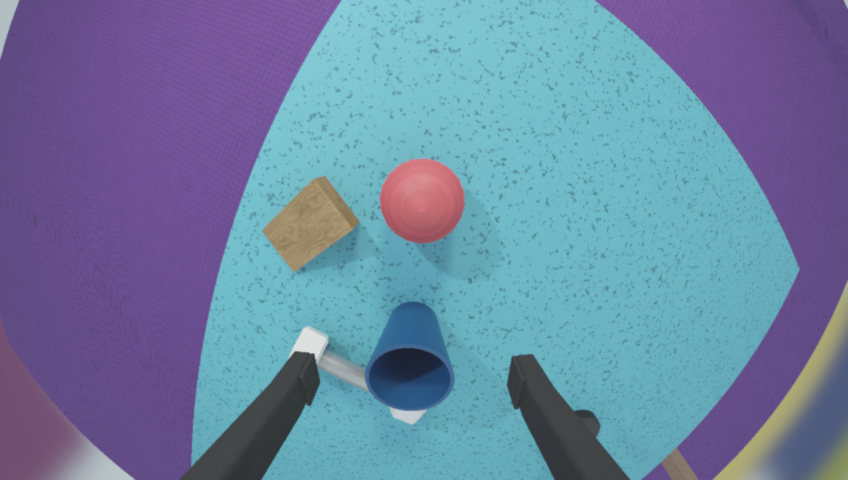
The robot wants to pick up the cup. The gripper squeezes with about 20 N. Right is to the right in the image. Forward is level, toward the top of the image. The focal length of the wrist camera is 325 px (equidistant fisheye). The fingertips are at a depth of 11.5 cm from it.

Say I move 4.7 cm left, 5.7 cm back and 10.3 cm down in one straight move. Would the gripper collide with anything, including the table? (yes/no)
no
